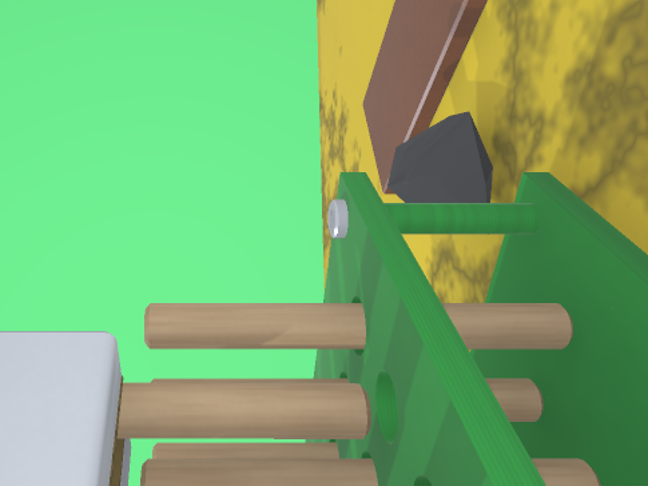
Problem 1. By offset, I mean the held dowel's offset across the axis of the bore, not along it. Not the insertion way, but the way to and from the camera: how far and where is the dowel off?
0.8 mm too far from the camera
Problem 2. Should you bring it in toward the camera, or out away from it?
In toward the camera
